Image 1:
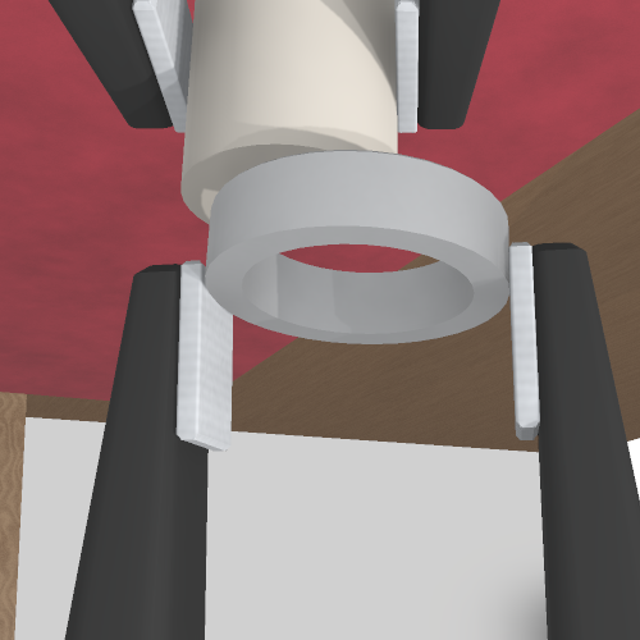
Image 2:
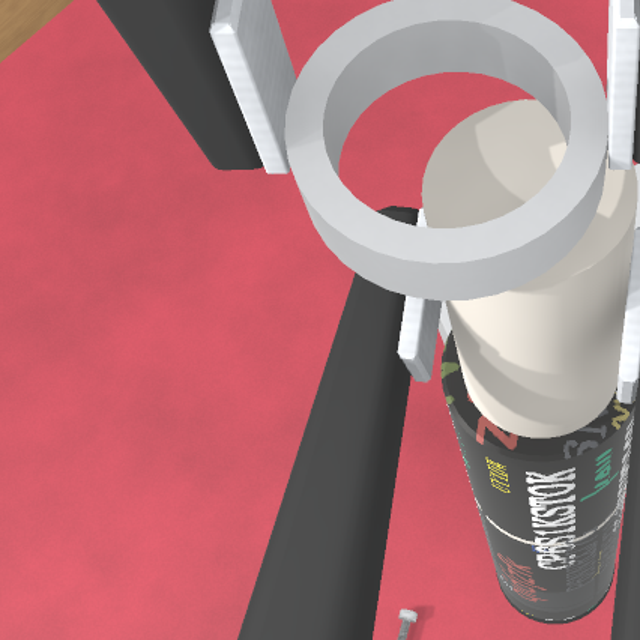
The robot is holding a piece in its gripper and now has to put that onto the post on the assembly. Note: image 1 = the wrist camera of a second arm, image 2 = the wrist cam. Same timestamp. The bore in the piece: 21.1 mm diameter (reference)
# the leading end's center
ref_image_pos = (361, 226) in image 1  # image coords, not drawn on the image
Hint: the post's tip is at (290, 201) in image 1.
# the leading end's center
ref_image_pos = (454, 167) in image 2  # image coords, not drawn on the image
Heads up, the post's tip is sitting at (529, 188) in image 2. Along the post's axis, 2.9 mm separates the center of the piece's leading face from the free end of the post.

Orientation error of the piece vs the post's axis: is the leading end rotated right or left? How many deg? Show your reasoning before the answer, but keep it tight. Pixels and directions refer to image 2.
Leading end at (454, 167)
10 mm back along its center line: (443, 96)
If it were straight, that would be at (441, 94)
The difference has a component of 2.0 px right
At about 12.19 px/mm, that's 2.0 / 12.19 = 0.2 mm
Its tail end leans asin(0.2 / 10) = 1° that way, so its leading end points left
=> 1° left
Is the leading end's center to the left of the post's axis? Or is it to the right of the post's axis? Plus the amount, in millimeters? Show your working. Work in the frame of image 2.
Leading end at (454, 167), post at (529, 188)
Gap along the axis ≈ 2.9 mm
Pushed straight on, it lands at (457, 185)
Its miss has a component of 71.2 px left
Scale that way ≈ 10.69 px/mm
Offset = 71.2 / 10.69 = 6.7 mm
=> 6.7 mm left
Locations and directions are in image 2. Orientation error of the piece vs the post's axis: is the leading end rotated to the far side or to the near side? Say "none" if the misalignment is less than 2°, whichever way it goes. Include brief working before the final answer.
If it were straight, the piece would be seen about 36° from end-on
It's seen about 35° from end-on
Its tail end leans 36 - 35 = 1° to the near side, so its leading end points to the far side
=> none
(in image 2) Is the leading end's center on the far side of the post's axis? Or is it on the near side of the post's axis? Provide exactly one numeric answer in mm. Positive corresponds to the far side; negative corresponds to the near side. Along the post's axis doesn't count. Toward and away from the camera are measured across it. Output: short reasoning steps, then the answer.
Image 2: leading end at (454, 167), post at (529, 188)
Image 1: leading end at (361, 226), post at (290, 201)
Let g be the gap along the axis, d the offset away from image 2's camera, and s the offset to the right in image 2
s ≈ -6.7 mm
In image 2 it looks 2.3 mm out along the axis: 0.56 g + 0.83 d + 0.05 s = 2.3
In image 1 it looks 1.9 mm out along the axis: 0.89 g + 0.43 d + 0.17 s = 1.9
Solving: g = 2.8 mm, d = 1.3 mm
=> 1.3
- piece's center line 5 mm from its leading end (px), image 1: (359, 276)
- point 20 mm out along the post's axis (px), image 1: (283, 404)
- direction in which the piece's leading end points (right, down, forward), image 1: [0.01, -0.96, 0.29]
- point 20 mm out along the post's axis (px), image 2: (519, 36)
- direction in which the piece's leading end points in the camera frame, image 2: [-0.01, 0.33, 0.94]
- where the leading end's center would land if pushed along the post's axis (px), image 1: (361, 199)
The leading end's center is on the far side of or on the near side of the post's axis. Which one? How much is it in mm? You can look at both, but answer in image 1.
1.1 mm to the near side
